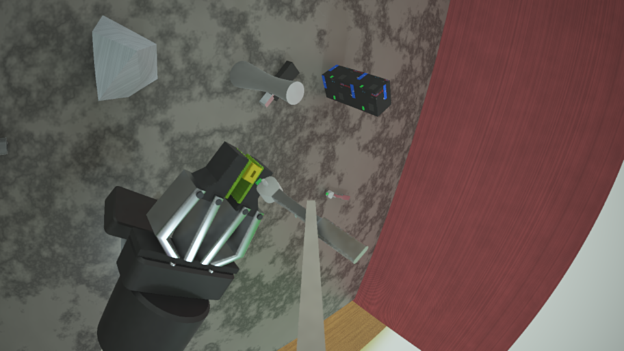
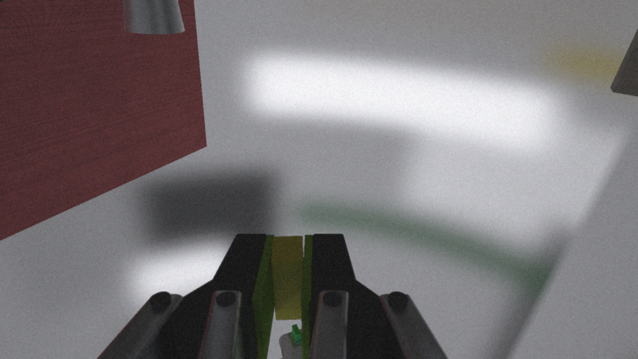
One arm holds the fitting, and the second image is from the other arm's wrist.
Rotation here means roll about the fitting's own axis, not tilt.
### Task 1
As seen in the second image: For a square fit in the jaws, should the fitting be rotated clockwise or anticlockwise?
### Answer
Anticlockwise

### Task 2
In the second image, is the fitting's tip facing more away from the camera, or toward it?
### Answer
Toward

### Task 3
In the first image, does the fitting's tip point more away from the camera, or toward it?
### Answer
Away

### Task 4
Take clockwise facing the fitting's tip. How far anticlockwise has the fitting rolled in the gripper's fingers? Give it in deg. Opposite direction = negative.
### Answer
-25.1

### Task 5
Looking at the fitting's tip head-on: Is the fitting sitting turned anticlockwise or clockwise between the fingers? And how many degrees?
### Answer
Clockwise, 25.1 degrees

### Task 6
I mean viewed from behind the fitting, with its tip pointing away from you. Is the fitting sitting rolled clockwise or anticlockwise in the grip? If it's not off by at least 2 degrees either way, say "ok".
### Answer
Anticlockwise
